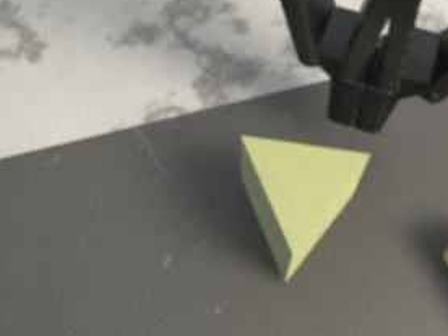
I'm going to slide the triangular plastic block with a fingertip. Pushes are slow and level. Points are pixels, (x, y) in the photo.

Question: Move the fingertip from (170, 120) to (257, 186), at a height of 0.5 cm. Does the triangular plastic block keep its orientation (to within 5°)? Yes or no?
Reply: Yes
